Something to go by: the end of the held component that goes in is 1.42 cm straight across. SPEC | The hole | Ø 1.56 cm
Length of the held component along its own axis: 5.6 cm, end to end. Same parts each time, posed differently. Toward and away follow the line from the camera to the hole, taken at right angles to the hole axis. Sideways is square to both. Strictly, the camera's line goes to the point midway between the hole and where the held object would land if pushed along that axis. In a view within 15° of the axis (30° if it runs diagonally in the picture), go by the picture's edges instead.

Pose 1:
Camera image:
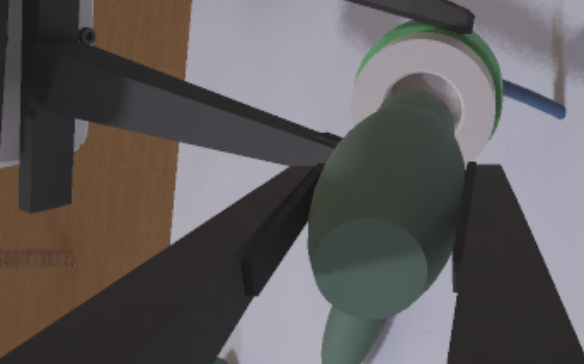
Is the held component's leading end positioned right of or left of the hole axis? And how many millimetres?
0.7 mm right
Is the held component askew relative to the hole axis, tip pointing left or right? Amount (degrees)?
2° left
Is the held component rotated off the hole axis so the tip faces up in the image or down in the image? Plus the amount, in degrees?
1° up
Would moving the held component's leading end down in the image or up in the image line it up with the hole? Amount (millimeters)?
1.9 mm down
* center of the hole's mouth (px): [423, 110]

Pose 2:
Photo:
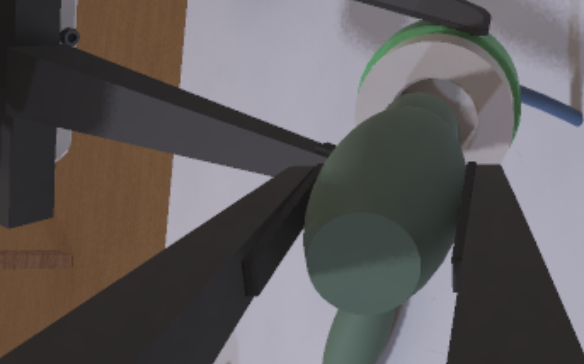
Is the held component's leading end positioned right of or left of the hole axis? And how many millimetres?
1.8 mm left
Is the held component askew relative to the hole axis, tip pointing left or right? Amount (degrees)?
0°
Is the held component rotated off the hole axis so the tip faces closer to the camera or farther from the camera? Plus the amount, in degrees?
0°
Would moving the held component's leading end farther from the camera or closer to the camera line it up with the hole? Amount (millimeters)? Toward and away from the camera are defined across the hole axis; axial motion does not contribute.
1.4 mm closer
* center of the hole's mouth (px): [434, 120]

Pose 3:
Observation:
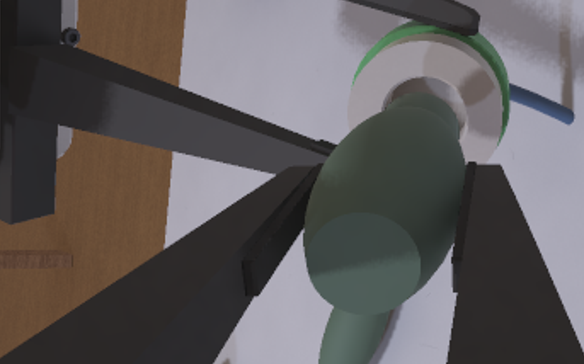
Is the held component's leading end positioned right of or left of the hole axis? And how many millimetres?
0.0 mm
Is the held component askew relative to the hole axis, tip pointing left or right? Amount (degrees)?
0°
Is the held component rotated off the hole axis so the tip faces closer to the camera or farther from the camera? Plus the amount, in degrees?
0°
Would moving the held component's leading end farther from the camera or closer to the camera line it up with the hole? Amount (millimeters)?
0.0 mm
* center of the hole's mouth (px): [425, 117]

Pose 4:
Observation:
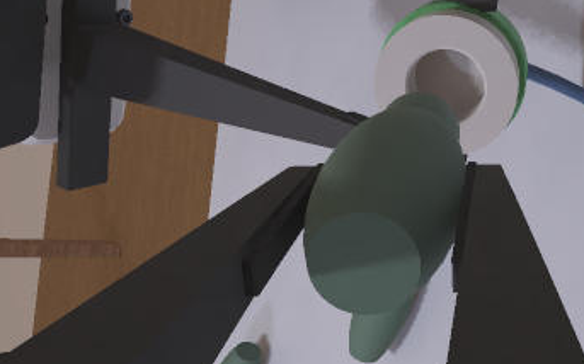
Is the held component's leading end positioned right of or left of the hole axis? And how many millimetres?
2.1 mm left
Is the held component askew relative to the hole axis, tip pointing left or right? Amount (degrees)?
3° left
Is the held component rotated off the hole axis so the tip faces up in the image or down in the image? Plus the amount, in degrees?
0°
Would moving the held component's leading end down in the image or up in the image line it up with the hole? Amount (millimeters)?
3.4 mm up
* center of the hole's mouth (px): [446, 87]
